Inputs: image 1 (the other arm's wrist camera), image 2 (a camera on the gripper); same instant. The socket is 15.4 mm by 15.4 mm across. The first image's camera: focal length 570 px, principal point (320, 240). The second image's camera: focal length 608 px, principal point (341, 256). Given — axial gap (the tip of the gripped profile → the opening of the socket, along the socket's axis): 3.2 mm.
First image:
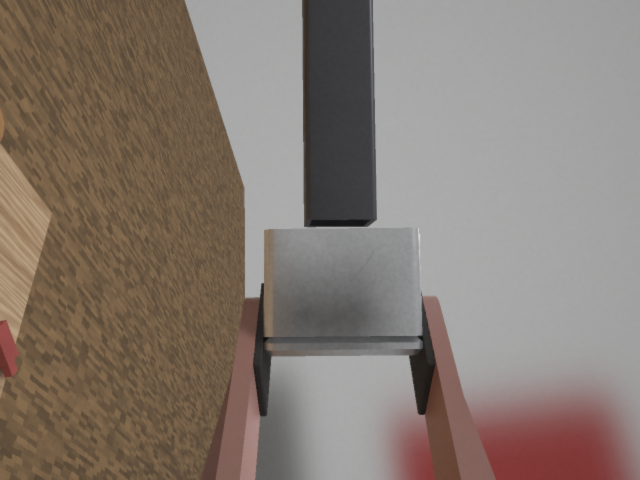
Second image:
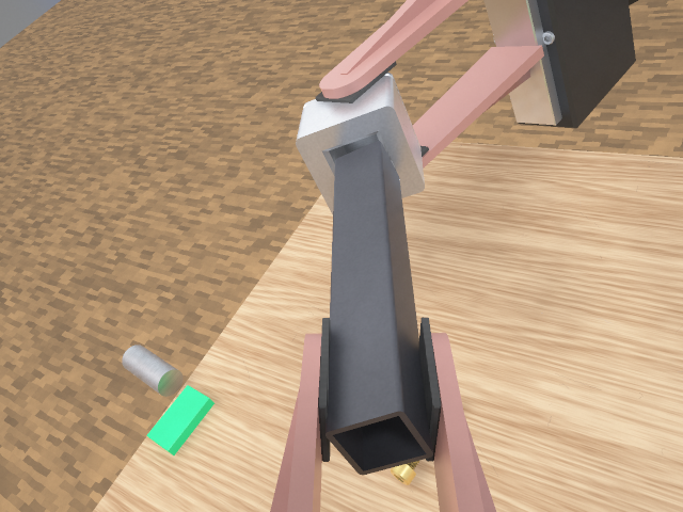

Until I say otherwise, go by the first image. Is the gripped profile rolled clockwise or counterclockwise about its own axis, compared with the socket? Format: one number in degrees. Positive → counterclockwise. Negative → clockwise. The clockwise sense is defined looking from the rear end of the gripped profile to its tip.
+4
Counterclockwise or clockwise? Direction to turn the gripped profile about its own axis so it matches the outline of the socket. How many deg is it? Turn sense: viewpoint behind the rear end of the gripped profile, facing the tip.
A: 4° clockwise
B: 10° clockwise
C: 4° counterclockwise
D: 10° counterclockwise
A
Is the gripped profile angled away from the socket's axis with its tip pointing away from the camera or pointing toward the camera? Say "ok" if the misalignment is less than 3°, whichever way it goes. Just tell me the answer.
ok
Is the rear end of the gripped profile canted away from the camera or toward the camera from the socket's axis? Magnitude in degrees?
toward, 2°
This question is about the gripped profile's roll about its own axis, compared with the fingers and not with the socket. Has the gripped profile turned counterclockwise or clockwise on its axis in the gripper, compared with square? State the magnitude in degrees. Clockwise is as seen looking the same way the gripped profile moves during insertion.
counterclockwise, 26°
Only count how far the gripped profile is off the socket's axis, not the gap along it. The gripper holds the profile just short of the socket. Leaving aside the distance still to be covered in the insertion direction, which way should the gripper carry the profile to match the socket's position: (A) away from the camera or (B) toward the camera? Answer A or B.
A
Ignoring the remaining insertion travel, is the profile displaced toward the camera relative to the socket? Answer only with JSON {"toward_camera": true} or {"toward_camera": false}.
{"toward_camera": true}
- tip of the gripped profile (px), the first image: (338, 223)
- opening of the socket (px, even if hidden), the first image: (339, 238)
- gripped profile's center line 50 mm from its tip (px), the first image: (335, 6)
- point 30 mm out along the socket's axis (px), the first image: (337, 109)
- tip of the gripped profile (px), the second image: (367, 169)
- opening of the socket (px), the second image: (361, 165)
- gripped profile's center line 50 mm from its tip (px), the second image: (372, 280)
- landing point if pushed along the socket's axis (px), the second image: (367, 164)
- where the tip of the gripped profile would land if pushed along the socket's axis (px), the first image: (339, 237)
